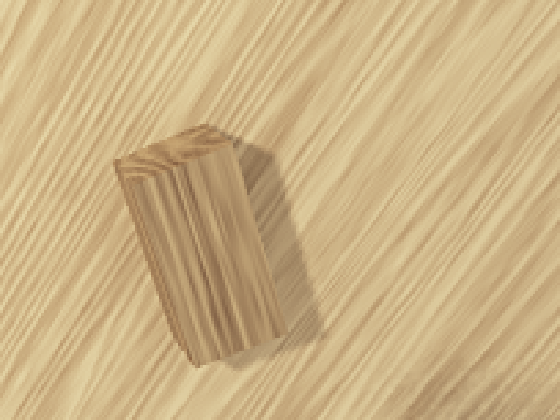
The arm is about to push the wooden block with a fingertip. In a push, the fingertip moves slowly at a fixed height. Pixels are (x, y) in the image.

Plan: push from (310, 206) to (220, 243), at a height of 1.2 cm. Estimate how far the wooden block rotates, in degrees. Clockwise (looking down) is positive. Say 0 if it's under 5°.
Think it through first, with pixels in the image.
In the image, it goes mostly left.
The center of mass is at (200, 247).
The push's line passes through the center of mass.
Pushing left, through the center of mass, slides it with almost no turn.
Answer: 0
